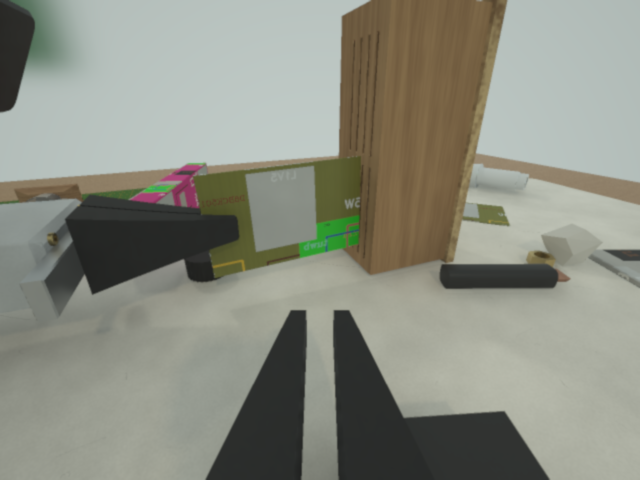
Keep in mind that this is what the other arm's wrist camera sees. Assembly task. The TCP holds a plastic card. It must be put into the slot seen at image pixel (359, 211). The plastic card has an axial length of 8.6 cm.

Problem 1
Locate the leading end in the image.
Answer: [359, 203]
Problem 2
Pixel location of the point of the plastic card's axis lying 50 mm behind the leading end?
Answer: [276, 218]
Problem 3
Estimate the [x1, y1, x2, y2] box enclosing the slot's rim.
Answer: [357, 166, 362, 252]
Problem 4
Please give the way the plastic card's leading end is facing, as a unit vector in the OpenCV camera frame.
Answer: [0.92, -0.20, 0.34]
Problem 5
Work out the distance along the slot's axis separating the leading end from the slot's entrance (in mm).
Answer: 1.0 mm
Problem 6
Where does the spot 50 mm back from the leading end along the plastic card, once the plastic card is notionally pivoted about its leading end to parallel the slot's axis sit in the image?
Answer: [275, 214]
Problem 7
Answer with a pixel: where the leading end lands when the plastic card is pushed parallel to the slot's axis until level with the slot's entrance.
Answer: [360, 202]
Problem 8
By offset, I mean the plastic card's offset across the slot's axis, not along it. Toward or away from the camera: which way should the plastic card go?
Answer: Away from the camera
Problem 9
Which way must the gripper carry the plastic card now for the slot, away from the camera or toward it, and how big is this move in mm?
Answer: Away from the camera, 2.9 mm.
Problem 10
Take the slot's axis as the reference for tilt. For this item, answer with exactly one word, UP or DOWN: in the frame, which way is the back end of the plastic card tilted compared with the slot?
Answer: DOWN
